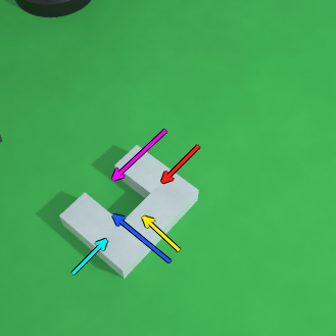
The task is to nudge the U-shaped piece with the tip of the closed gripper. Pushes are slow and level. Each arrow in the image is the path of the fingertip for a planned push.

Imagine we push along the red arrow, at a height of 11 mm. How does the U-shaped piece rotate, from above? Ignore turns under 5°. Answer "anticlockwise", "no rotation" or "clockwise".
no rotation
